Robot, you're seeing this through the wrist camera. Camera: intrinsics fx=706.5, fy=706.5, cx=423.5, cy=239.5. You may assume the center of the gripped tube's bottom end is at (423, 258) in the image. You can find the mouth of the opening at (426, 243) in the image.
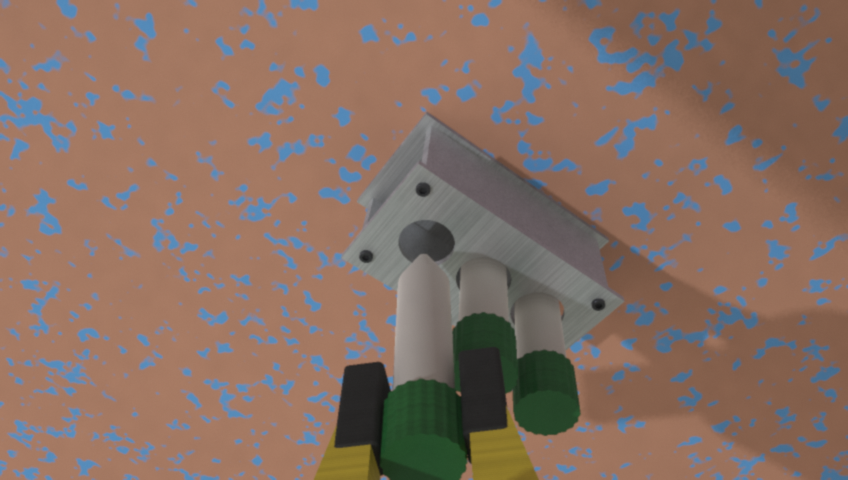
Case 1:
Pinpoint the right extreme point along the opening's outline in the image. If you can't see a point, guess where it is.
(454, 247)
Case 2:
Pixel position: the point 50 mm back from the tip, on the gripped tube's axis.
(423, 384)
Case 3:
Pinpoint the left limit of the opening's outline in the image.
(398, 240)
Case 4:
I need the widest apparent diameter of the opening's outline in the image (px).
57 px
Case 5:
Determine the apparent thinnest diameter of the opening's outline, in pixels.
46 px
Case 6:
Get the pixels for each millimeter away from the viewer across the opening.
2.8
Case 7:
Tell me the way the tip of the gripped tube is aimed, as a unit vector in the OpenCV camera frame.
[0.00, -0.54, 0.84]
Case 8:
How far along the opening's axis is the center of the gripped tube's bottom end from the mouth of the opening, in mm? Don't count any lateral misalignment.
6.4 mm
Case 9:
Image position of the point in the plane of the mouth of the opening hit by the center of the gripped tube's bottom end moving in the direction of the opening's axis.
(425, 246)
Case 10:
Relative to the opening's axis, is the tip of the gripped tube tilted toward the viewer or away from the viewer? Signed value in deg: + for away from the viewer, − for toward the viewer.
2.1
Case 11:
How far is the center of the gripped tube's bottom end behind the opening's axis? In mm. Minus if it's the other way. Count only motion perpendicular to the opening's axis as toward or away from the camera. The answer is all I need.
0.9
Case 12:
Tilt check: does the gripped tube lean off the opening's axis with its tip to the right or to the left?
left
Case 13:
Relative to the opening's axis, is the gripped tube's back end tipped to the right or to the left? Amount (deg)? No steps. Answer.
right, 3.8°
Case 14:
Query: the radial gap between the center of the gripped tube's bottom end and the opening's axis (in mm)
0.9 mm
